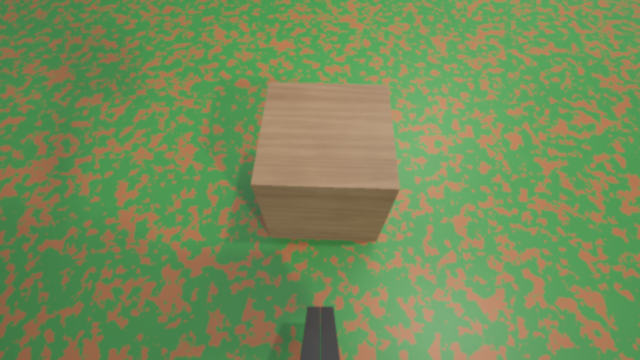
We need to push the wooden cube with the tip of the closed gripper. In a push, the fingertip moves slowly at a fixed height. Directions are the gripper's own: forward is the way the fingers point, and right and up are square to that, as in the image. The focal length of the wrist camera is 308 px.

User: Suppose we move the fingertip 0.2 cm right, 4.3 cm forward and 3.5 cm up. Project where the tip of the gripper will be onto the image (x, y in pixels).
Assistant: [324, 202]

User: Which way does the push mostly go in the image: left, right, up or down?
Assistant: up

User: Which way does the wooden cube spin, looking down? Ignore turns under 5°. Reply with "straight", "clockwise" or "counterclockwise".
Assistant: straight

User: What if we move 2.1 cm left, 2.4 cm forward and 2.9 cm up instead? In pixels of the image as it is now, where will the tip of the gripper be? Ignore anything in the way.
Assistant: [275, 231]

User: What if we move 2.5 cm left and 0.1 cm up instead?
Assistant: [259, 319]

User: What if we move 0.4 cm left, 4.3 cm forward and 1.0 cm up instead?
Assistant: [313, 245]

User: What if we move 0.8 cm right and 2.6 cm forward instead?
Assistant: [337, 281]

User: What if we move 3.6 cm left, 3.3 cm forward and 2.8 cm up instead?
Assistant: [246, 224]
